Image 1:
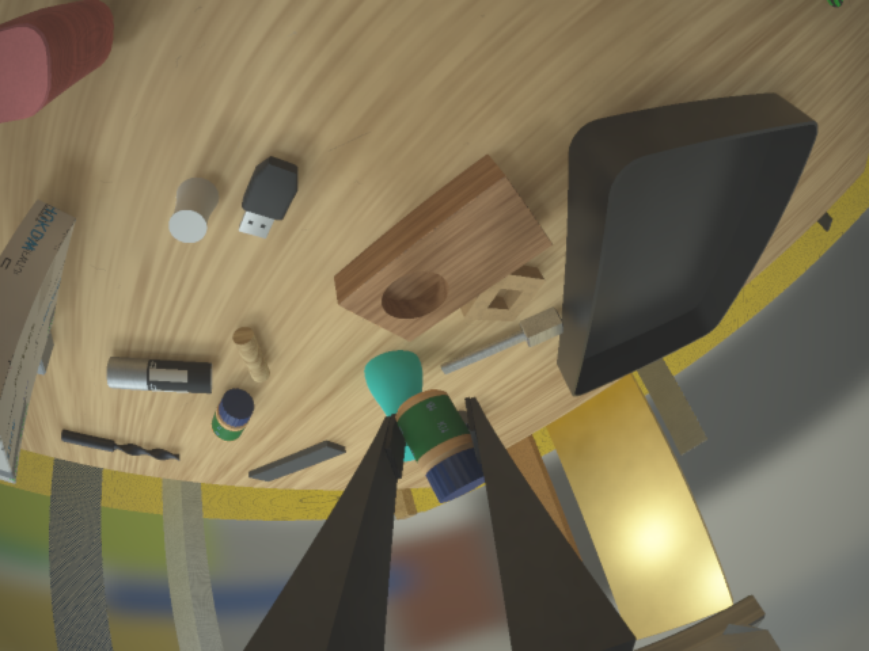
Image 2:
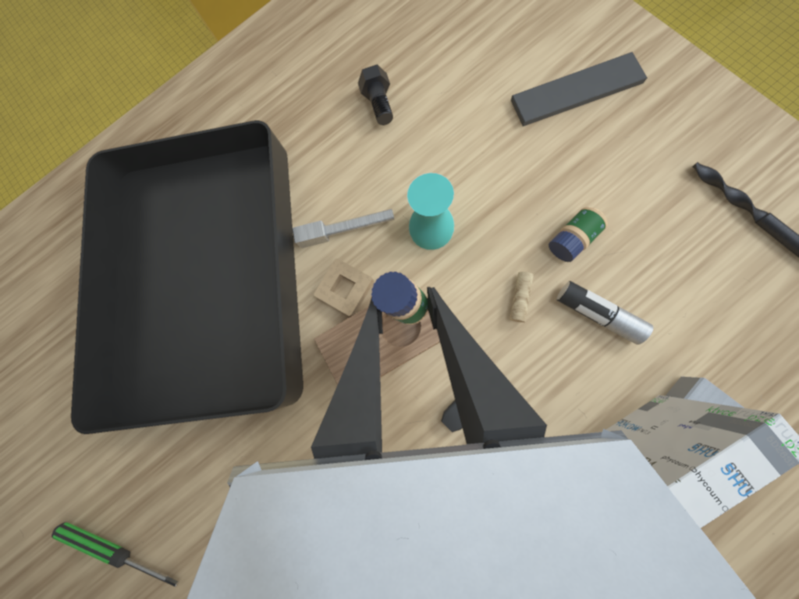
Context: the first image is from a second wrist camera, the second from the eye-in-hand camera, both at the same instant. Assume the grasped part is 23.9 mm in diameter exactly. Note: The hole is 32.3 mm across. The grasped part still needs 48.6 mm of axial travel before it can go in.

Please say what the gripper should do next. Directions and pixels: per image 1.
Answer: Swing the grasped part's back end 11° left and 2° toward the camera, pivoting on its leading end. Move the grasped part 11.9 mm right and 7.2 mm toward the camera. Then guide it straight in.
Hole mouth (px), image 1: x=415, y=296
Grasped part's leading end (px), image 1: x=419, y=403
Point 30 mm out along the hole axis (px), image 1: x=433, y=349
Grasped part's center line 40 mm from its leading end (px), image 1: x=466, y=488
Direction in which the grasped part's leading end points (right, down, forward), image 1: [-0.45, -0.73, 0.51]
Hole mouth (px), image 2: x=400, y=326
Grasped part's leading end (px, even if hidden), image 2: x=411, y=306
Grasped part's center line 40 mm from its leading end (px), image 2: x=391, y=292
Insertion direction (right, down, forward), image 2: [0.11, 0.18, 0.98]
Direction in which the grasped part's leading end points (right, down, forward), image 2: [0.29, 0.21, 0.93]
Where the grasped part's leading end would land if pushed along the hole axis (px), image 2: x=415, y=316
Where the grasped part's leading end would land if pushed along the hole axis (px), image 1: x=394, y=313

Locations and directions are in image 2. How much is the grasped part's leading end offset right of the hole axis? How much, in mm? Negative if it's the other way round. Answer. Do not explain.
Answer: 11.9

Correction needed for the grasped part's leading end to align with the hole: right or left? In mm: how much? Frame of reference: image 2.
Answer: Left, 11.9 mm
